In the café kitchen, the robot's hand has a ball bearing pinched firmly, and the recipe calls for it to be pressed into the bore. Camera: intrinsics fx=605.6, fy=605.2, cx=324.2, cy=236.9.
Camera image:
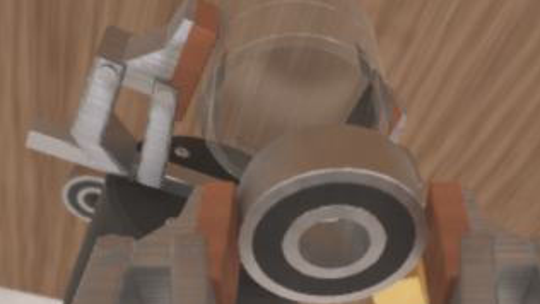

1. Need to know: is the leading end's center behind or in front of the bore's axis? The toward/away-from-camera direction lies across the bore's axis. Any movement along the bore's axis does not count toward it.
Behind
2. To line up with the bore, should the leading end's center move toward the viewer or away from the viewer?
Toward
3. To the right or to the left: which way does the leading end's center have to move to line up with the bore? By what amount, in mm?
Left, 6 mm
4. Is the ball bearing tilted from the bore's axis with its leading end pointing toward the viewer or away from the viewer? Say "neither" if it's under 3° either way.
neither
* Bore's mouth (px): (296, 123)
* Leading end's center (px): (328, 197)
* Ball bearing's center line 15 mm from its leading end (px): (334, 243)
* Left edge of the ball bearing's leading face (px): (239, 205)
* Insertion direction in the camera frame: [-0.06, -0.72, 0.69]
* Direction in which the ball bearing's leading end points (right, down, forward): [-0.08, -0.71, 0.70]
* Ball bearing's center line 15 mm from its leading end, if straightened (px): (333, 244)
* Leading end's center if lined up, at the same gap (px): (299, 184)
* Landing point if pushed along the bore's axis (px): (322, 136)
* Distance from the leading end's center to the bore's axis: 8 mm
